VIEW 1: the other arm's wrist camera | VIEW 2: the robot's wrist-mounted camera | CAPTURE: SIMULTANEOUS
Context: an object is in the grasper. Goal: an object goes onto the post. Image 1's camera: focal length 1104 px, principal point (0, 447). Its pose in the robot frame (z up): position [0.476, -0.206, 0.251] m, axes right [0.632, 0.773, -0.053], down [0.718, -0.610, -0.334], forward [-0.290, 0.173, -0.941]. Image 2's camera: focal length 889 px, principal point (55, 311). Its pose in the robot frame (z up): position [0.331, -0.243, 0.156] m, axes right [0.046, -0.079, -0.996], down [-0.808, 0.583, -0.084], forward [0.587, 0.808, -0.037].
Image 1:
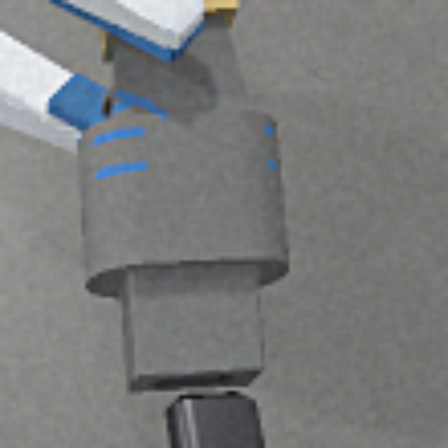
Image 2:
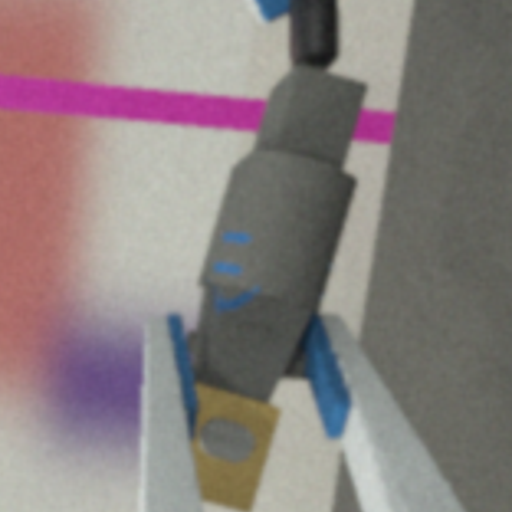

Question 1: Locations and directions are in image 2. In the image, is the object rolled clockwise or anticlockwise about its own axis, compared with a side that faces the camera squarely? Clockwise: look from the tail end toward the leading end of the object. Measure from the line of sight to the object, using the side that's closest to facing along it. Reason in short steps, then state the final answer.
Across its leading end, its midline runs from (282, 76) to (351, 97)
Square to the camera, that would run from (281, 79) to (352, 95)
So it's rolled about 12° clockwise
Answer: clockwise
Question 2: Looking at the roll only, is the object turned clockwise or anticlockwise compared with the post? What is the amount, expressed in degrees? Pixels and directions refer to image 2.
clockwise, 4°
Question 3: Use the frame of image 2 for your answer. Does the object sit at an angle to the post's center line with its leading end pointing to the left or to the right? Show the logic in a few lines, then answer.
Leading end at (316, 87)
50 mm back along its center line: (225, 393)
If it were straight, that would be at (325, 407)
The difference has a component of 98.2 px to the left
At about 6.6 px/mm, that's 98.2 / 6.6 = 14.9 mm
Its tail end leans asin(14.9 / 50) = 17° that way, so its leading end points to the right
Answer: right
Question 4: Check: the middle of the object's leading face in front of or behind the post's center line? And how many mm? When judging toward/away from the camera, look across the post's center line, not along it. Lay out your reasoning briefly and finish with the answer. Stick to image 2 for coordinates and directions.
Image 2: leading end at (316, 87), post at (314, 73)
Image 1: leading end at (194, 382), post at (208, 398)
Let g be the gap along the axis, d the offset away from image 2's camera, and s the offset to the right in image 2
s ≈ 0.3 mm
In image 2 it looks 2.1 mm out along the axis: 0.96 g + 0.26 d = 2.1
In image 1 it looks -1.5 mm across the axis (right is positive): 0.87 d - 0.5 s = -1.5
Solving: g = 2.6 mm, d = -1.6 mm
Answer: in front, 1.6 mm
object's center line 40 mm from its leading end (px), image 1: (172, 100)
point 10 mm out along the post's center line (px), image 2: (316, 136)
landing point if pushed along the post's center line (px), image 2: (316, 70)
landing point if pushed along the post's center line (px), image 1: (197, 398)
